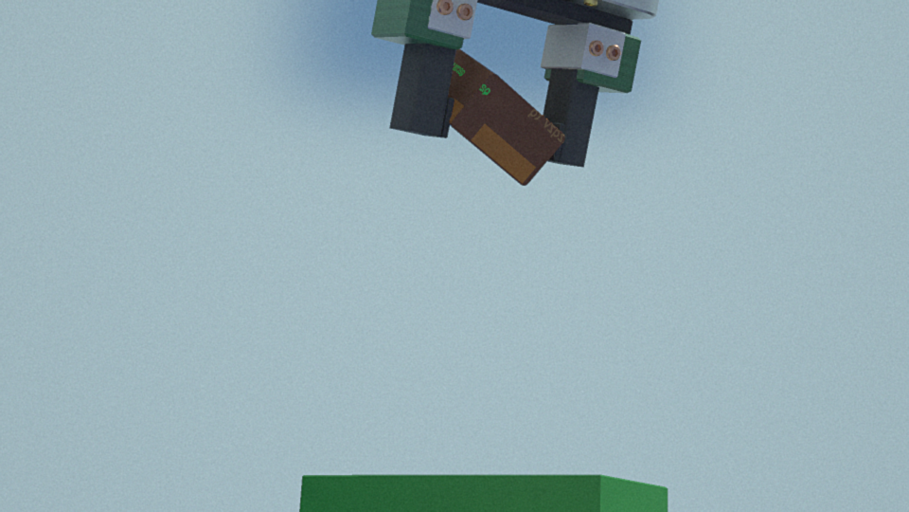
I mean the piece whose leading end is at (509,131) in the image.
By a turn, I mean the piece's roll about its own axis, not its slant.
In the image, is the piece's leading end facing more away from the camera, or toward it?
toward

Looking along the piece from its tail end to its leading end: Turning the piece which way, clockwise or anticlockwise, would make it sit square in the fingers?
clockwise
